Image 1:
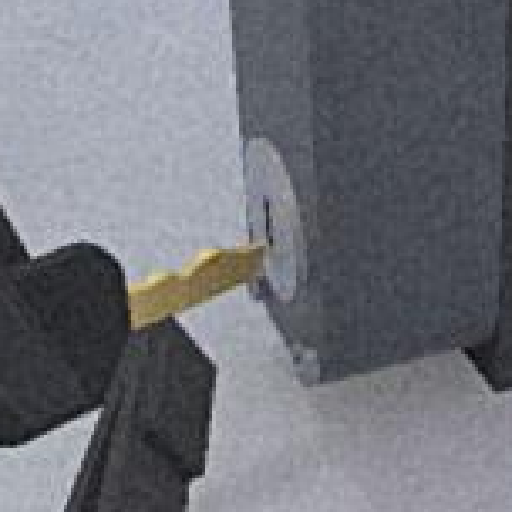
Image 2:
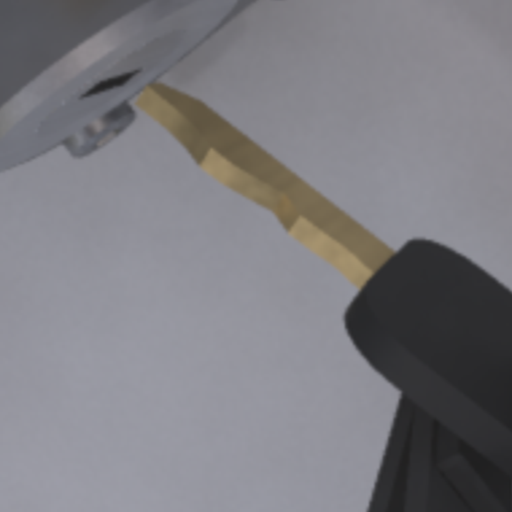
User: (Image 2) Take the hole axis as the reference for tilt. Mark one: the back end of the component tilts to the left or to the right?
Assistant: right
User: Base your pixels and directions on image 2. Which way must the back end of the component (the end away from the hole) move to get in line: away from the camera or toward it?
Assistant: Away from the camera
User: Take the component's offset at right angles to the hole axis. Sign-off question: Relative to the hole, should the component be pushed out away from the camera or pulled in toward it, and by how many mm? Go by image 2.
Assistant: In toward the camera, 4.1 mm
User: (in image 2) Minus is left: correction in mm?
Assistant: -1.7 mm
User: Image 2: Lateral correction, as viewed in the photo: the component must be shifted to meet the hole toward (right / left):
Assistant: Left
